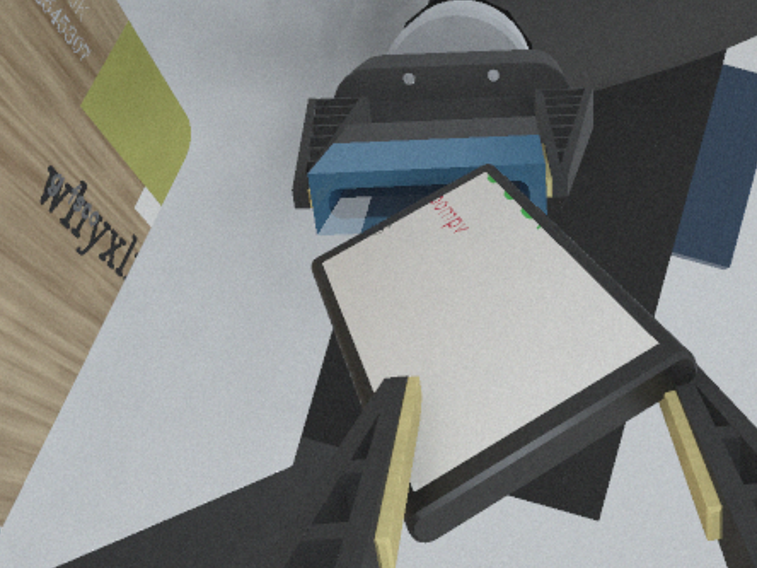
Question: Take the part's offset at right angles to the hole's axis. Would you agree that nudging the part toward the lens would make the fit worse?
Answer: No
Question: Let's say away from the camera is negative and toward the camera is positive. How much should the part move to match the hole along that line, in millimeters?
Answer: +2 mm
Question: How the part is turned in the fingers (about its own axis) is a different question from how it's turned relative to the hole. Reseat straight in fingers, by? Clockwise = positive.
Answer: +18.0°
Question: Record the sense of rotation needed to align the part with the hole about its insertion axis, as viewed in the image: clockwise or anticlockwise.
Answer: clockwise
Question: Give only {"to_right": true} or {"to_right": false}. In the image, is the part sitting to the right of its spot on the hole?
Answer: {"to_right": false}
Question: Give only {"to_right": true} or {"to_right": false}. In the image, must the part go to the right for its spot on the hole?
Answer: {"to_right": true}
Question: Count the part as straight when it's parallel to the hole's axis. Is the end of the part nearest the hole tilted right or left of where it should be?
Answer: left
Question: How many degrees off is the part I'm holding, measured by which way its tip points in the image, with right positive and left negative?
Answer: -20.3°
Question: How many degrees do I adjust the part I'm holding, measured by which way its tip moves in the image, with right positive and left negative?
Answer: 20.3°
